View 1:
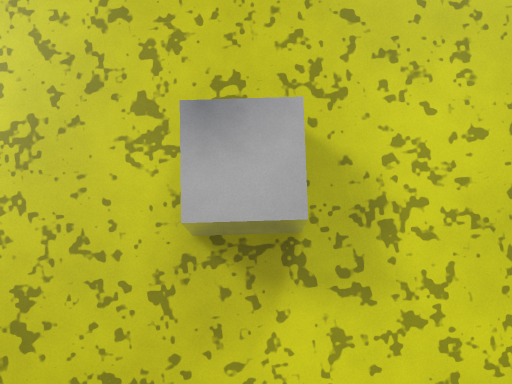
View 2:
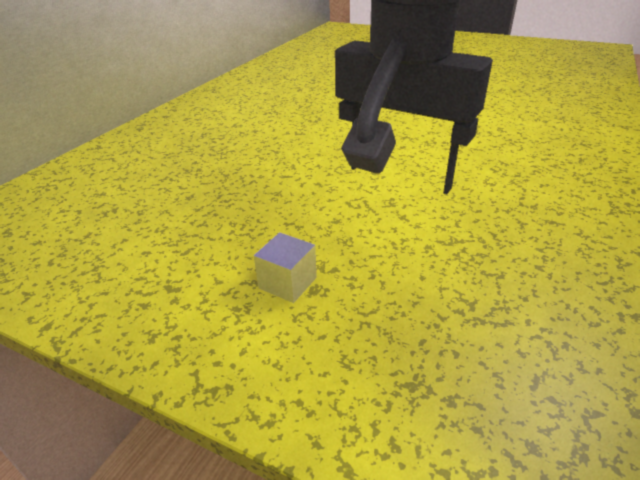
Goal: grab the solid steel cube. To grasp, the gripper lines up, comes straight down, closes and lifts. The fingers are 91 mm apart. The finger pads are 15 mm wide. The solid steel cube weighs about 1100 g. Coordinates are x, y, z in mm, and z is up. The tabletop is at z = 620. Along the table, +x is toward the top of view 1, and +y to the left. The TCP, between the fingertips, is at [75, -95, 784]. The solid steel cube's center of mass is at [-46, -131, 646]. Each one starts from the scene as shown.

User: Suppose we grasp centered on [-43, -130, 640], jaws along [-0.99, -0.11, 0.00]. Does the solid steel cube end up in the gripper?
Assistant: Yes

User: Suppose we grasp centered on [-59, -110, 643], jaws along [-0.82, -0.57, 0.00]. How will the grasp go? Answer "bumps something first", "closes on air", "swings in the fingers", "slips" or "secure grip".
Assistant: slips

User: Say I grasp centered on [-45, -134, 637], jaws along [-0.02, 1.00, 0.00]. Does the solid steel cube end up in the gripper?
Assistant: Yes

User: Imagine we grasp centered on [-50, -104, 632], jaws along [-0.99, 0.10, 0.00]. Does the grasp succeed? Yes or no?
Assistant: No

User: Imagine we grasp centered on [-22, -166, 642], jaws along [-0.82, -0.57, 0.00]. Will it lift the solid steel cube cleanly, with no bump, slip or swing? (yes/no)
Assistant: no

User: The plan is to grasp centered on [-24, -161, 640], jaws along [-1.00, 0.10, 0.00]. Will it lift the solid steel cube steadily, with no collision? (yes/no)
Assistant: no

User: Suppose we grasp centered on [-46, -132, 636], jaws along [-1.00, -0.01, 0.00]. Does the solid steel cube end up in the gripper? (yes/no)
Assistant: yes

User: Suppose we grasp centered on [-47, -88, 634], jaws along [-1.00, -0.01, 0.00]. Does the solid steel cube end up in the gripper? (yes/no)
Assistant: no
